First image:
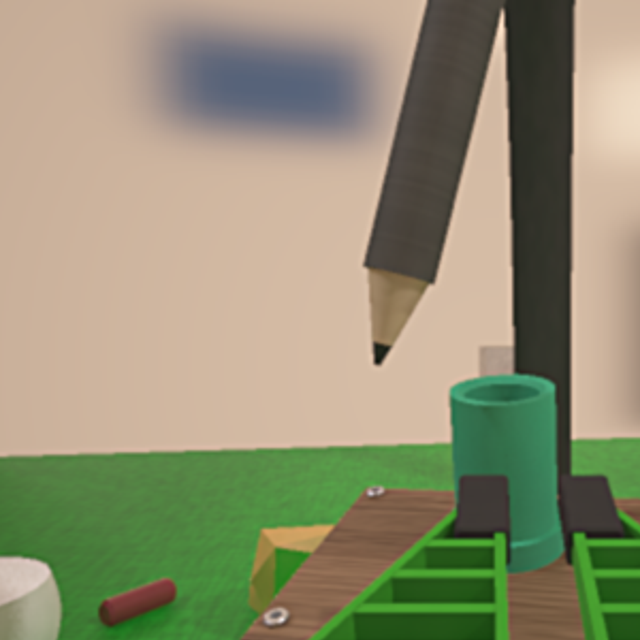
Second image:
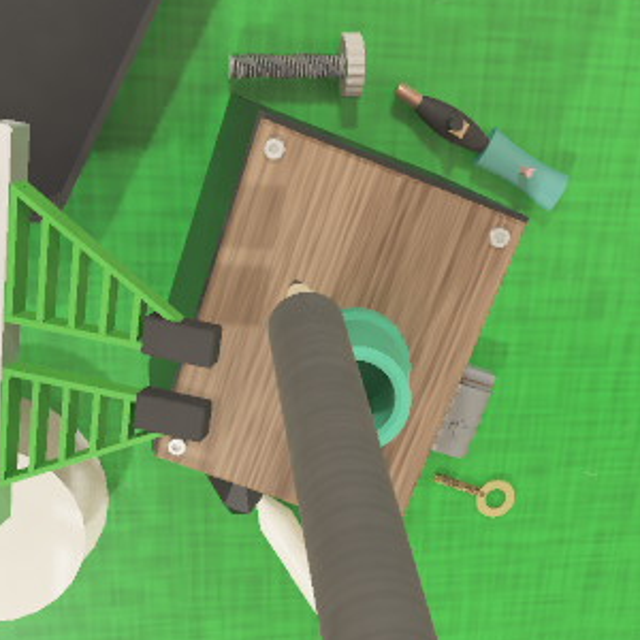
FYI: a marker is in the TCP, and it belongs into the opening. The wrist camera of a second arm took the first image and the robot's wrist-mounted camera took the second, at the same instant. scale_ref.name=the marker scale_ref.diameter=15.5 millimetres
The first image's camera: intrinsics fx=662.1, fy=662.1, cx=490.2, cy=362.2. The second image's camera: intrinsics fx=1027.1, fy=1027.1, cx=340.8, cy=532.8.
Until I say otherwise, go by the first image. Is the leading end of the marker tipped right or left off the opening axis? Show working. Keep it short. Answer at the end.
Leading end at (377, 365)
50 mm back along its center line: (434, 131)
If it were straight, that would be at (355, 113)
The difference has a component of 75.2 px right
At about 5.04 px/mm, that's 75.2 / 5.04 = 14.9 mm
Its tail end leans asin(14.9 / 50) = 17° that way, so its leading end points left
So: Left

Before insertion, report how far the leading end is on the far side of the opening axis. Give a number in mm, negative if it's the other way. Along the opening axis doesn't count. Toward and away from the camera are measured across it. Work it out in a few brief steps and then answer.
The first image: leading end at (377, 365), opening at (501, 388)
The second image: leading end at (295, 282), opening at (356, 400)
Let g be the gap along the axis, d the offset away from the first image's camera, and s the offset to the right in the first image
s ≈ -27.6 mm
In the first image it looks 5.9 mm out along the axis: 0.96 g + 0.28 d + 0.03 s = 5.9
In the second image it looks -11.6 mm across the axis (right is positive): 0.99 d - 0.15 s = -11.6
Solving: g = 11.6 mm, d = -15.9 mm
So: -15.9

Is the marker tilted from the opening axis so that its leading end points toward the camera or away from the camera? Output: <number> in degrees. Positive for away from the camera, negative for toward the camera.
-10
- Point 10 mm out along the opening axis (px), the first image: (500, 348)
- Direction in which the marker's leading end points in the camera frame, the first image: [-0.24, 0.97, 0.05]
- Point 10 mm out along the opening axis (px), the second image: (357, 411)
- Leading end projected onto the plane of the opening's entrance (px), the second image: (297, 275)
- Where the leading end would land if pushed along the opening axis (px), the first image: (381, 417)

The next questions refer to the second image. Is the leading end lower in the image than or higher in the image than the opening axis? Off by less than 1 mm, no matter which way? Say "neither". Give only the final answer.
Higher

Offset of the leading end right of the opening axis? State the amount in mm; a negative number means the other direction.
-13.3

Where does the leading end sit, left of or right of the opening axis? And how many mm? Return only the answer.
Left, 13.3 mm
